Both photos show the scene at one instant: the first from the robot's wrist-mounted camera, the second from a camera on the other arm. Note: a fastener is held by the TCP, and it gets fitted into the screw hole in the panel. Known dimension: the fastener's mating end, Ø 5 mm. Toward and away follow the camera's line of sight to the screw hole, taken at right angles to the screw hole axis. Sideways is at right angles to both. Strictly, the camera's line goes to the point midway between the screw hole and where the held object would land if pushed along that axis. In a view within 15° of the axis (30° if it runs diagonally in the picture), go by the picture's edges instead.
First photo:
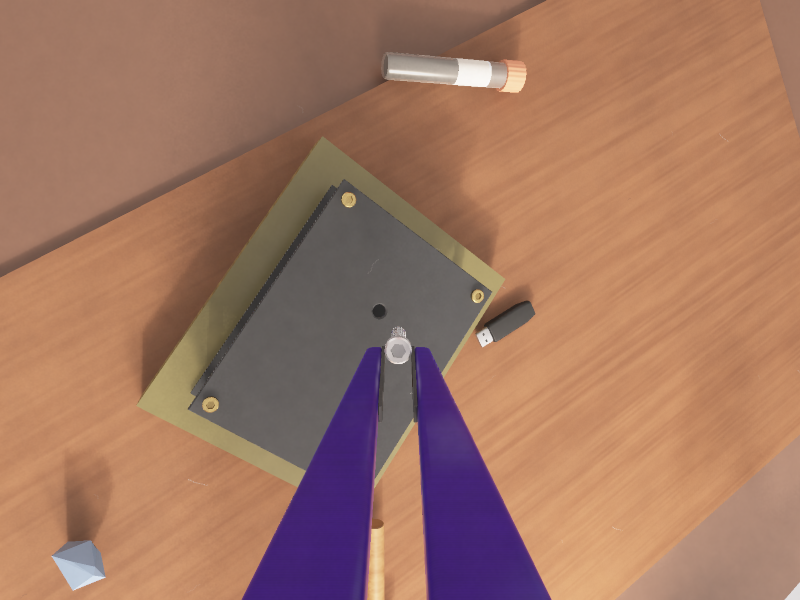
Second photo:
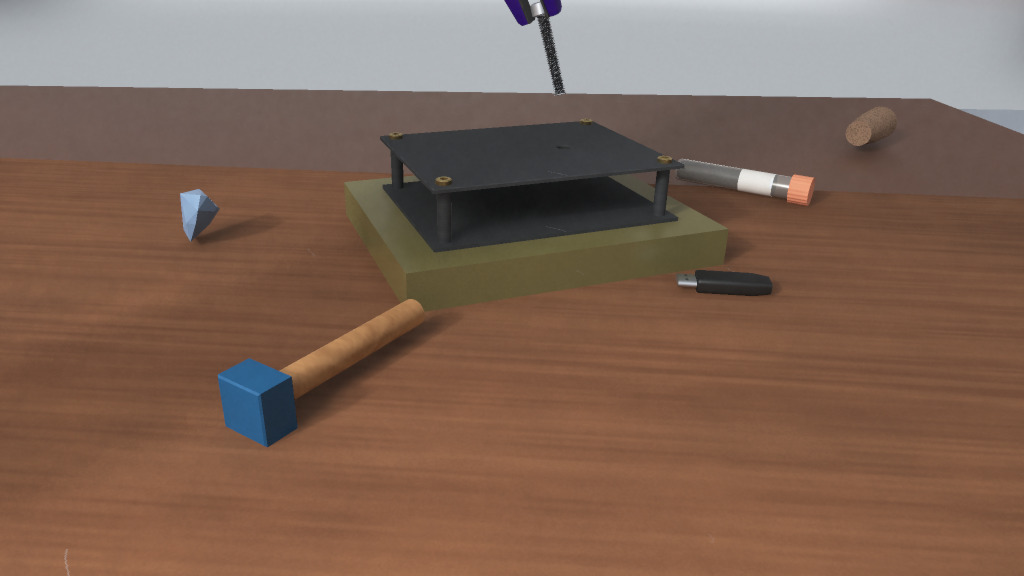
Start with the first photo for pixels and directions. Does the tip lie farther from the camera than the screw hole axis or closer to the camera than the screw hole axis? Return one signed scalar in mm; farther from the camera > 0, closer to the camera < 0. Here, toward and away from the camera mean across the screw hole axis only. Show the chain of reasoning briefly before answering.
The first photo: tip at (398, 333), screw hole at (379, 311)
The second photo: tip at (560, 94), screw hole at (563, 146)
Let g be the gap along the axis, d the offset away from the first photo's camera, and s the offset downward in the first photo
s ≈ 4.6 mm
In the first photo it looks 9.1 mm out along the axis: 0.32 g + 0.95 d - 0.03 s = 9.1
In the second photo it looks 19.8 mm out along the axis: 0.97 g - 0.21 d - 0.15 s = 19.8
Solving: g = 21.7 mm, d = 2.4 mm
Answer: 2.4
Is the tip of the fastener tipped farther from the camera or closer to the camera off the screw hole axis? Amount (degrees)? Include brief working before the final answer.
Tip at (398, 333)
30 mm back along its center line: (398, 348)
If it were straight, that would be at (431, 349)
The difference has a component of 28.9 px closer to the camera
At about 3.12 px/mm, that's 28.9 / 3.12 = 9.3 mm
Its rear end leans asin(9.3 / 30) = 18° that way, so its tip points farther from the camera
Answer: 18 degrees farther
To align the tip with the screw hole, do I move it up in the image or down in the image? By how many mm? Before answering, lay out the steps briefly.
Tip at (398, 333), screw hole at (379, 311)
Gap along the axis ≈ 21.7 mm
Pushed straight in, it lands at (380, 324)
Its miss has a component of 11.8 px down in the image
Scale that way ≈ 2.58 px/mm
Offset = 11.8 / 2.58 = 4.6 mm
Answer: 4.6 mm up
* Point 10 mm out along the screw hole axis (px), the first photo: (387, 314)
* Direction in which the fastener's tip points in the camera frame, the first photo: [0.00, -0.08, 1.00]
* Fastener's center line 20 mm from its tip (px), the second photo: (548, 42)
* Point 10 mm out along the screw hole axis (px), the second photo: (565, 122)
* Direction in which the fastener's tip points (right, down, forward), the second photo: [0.24, 0.95, 0.21]
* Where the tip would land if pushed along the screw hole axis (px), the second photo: (557, 149)
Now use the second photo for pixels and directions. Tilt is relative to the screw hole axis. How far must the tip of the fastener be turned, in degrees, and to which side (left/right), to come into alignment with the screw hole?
16 degrees, left
